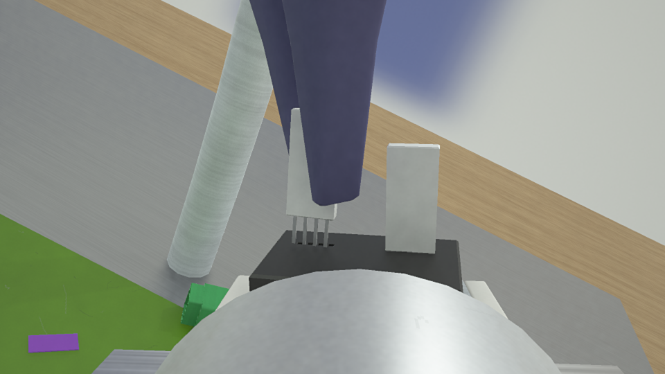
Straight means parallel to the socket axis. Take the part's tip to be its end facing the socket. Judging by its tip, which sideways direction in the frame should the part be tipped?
Right

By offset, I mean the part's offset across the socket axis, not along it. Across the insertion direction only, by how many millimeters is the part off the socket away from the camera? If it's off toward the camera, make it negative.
-1.5 mm

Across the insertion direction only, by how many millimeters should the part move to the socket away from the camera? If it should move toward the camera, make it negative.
+1.5 mm

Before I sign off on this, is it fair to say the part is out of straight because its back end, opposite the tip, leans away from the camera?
Yes

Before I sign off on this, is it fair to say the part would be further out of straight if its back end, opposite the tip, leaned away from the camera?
Yes

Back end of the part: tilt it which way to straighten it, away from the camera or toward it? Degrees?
Toward the camera, 3.3°

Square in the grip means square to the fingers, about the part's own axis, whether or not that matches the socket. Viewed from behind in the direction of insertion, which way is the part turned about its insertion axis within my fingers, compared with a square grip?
Clockwise

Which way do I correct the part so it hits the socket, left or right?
right
